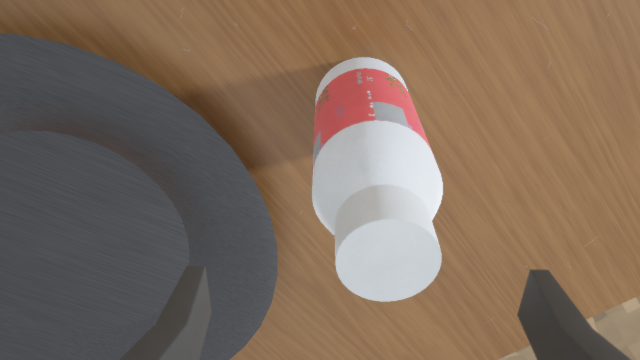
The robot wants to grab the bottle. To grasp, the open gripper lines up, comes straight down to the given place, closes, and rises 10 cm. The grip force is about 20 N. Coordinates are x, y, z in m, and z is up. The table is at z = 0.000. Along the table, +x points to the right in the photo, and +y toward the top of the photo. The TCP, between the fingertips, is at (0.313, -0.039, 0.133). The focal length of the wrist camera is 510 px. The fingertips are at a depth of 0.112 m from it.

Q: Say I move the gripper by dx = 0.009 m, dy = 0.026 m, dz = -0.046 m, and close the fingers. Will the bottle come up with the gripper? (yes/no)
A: no

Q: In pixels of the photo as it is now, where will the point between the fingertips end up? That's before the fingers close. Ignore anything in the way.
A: (392, 102)
